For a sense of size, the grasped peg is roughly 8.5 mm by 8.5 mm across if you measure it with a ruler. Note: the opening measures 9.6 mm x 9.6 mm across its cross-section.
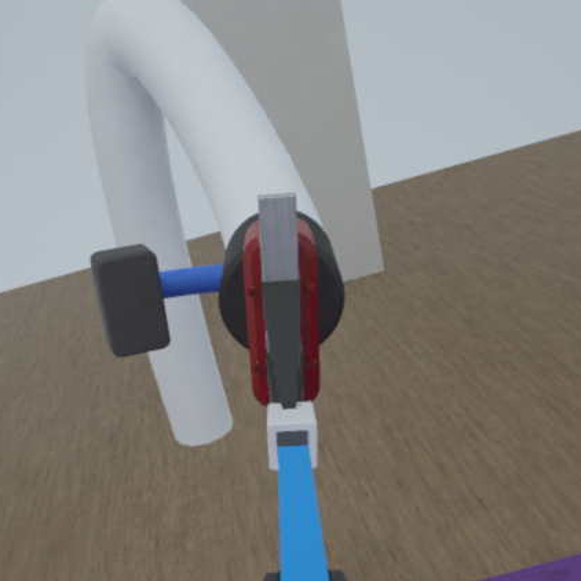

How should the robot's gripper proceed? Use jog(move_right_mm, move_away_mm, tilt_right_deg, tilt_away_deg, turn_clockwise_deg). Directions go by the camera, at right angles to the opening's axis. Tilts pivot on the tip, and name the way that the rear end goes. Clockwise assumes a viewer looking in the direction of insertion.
jog(0.0, 0.0, 0, 0, 0)

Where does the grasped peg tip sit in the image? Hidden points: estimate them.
[294, 460]

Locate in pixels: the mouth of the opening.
[292, 446]

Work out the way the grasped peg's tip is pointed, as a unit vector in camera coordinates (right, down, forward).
[0.04, -0.30, 0.95]

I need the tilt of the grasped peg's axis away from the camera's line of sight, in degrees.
19°

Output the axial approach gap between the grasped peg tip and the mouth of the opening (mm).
12.5 mm

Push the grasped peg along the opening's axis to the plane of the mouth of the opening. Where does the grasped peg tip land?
[292, 446]

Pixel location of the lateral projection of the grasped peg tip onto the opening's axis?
[294, 460]
